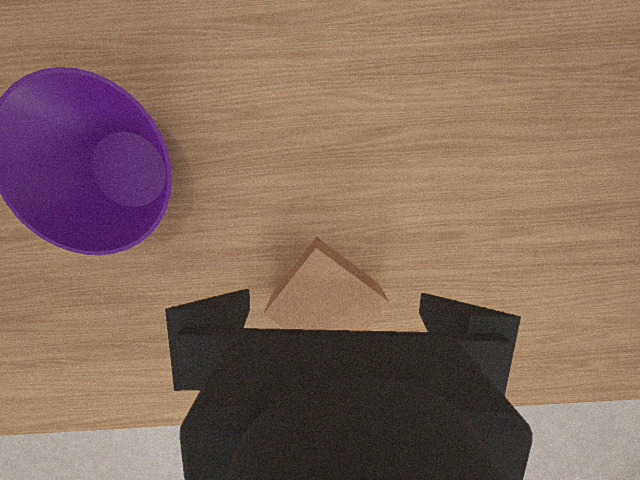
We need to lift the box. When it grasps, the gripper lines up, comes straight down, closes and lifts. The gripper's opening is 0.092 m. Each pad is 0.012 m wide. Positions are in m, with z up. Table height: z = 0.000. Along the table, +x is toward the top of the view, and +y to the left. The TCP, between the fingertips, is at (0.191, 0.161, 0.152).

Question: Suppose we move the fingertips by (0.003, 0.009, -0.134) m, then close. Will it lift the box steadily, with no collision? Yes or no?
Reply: No

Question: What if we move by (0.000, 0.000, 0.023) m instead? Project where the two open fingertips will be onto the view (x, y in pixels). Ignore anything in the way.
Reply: (237, 321) and (437, 325)

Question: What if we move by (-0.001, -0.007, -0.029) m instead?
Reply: (272, 281) and (414, 284)

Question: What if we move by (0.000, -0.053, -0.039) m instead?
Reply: (342, 274) and (476, 277)

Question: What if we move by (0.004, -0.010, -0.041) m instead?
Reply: (279, 267) and (412, 271)

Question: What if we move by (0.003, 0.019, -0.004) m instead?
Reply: (217, 291) and (383, 295)

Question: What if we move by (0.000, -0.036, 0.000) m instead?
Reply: (317, 300) and (486, 303)

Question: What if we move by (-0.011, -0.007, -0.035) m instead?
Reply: (274, 292) and (410, 295)
